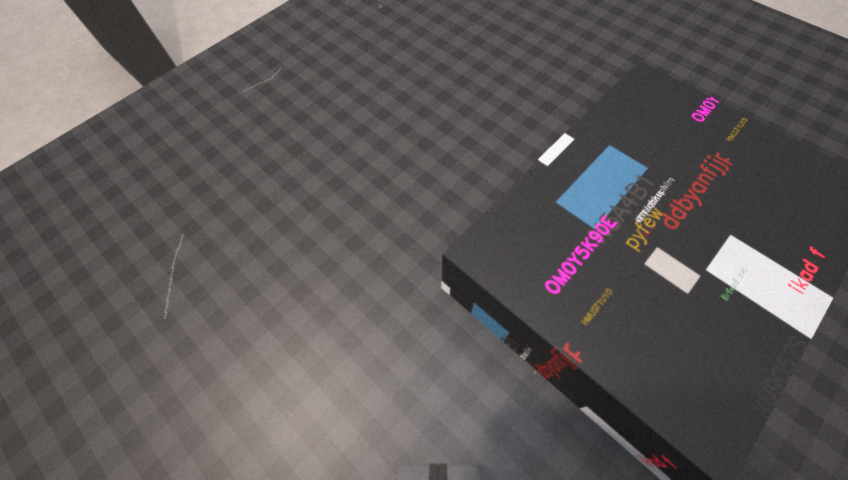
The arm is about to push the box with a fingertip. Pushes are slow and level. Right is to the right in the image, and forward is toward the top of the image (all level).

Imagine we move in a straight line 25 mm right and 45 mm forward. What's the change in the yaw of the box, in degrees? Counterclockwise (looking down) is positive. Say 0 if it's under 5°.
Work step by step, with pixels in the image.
The push goes from (438, 470) to (521, 290).
In the image, it goes mostly up.
The center of mass is at (649, 241).
The push's line passes left of the center of mass.
Pushing up, left of the center of mass, turns it clockwise.
Answer: -7
